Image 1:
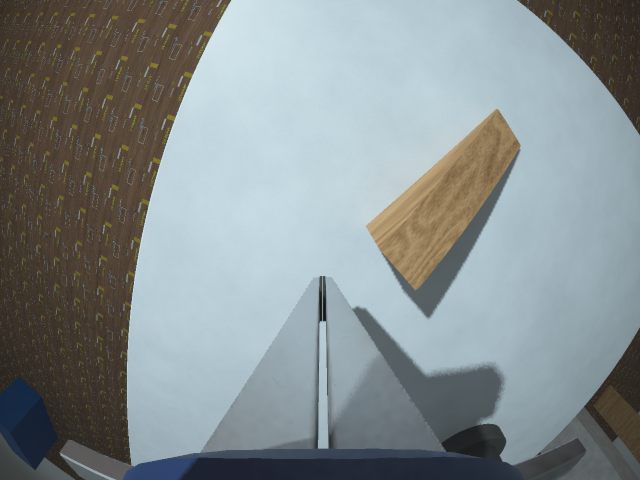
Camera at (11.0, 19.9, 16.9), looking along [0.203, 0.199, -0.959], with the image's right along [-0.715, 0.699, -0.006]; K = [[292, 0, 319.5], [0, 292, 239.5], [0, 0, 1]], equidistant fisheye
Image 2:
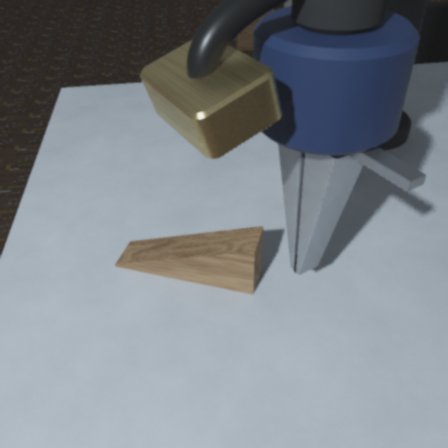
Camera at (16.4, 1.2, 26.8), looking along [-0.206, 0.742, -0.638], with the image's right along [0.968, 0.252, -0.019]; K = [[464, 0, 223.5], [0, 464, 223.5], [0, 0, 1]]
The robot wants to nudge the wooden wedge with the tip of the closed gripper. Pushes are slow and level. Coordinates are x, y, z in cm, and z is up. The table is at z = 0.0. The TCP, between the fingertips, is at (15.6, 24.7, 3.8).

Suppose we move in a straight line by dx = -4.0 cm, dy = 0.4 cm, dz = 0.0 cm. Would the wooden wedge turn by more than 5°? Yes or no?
No

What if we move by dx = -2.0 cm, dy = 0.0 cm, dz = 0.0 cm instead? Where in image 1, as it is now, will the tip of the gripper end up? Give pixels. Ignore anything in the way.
(351, 265)
